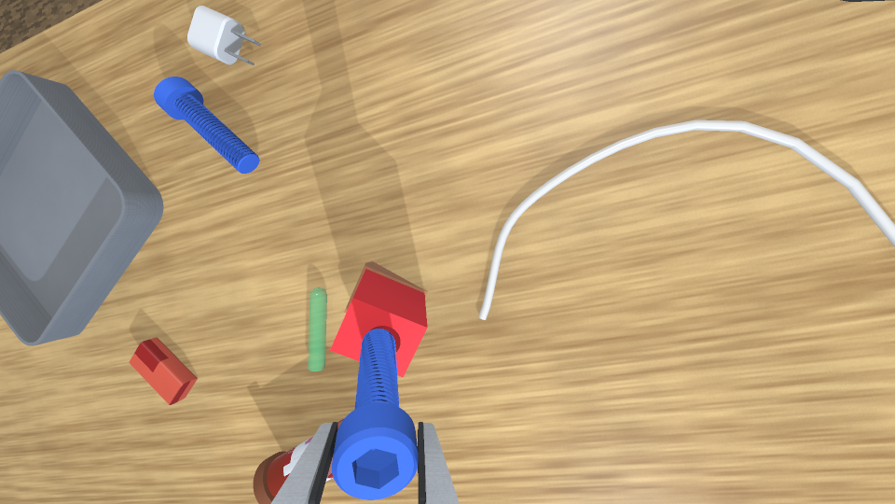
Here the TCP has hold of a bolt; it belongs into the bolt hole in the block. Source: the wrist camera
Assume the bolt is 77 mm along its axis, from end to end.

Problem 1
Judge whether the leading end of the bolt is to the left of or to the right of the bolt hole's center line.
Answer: Left

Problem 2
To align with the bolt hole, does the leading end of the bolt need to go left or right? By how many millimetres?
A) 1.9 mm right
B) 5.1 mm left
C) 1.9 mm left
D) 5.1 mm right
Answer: A

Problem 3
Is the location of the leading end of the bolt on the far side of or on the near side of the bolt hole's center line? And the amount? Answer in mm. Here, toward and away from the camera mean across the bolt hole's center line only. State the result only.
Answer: Near side, 0.4 mm

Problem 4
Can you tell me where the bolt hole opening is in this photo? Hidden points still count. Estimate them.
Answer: (382, 342)

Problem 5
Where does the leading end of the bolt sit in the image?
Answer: (378, 342)

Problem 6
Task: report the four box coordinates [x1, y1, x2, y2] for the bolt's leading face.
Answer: [363, 329, 393, 356]

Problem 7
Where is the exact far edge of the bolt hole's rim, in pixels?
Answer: (379, 357)

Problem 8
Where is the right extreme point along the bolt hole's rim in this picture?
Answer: (400, 344)

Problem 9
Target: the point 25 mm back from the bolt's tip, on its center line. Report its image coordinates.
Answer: (378, 371)

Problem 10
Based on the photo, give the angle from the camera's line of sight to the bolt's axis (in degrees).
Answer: 27.0°

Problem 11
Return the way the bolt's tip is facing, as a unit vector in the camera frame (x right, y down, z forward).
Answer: [-0.16, -0.24, 0.96]

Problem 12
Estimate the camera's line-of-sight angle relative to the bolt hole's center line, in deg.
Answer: 27.1°

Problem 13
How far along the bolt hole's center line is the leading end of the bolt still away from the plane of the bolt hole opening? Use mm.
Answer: 2.2 mm

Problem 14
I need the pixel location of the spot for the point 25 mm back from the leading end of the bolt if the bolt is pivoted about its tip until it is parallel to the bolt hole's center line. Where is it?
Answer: (373, 371)

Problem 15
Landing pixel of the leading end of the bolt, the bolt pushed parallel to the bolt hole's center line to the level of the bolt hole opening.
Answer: (379, 340)
